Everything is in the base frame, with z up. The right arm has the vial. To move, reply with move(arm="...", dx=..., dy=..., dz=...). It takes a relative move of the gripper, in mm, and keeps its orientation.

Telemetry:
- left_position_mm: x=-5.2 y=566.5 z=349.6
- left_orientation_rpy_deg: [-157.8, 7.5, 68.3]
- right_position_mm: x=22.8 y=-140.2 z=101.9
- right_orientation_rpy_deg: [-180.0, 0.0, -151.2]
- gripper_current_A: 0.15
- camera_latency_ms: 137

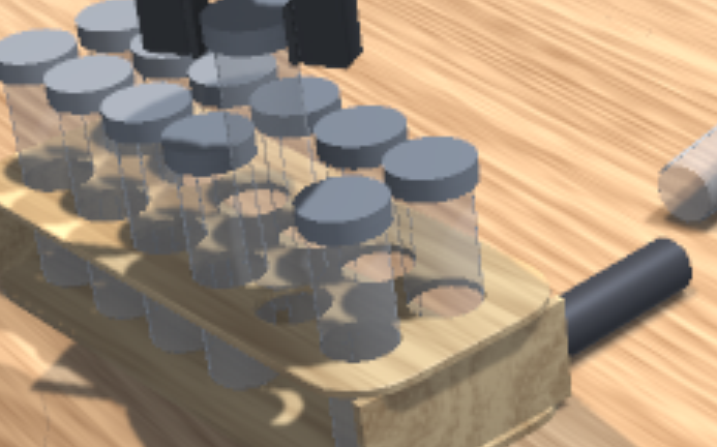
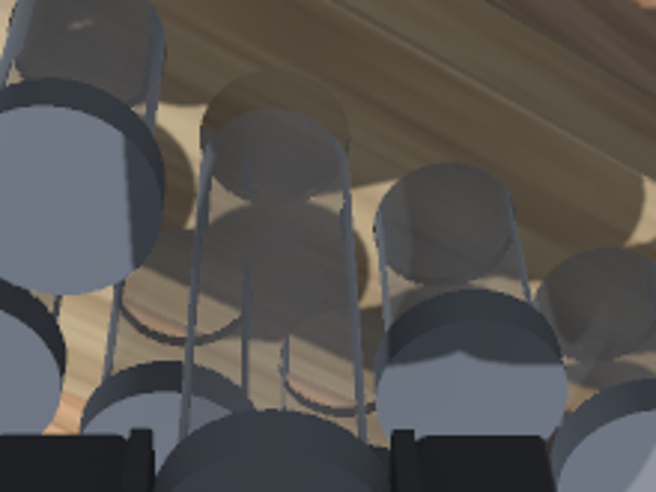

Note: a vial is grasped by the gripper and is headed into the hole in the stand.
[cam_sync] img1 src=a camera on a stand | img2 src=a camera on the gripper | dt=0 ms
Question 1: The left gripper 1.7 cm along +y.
move(arm="left", dx=0.0, dy=17.0, dz=0.0)
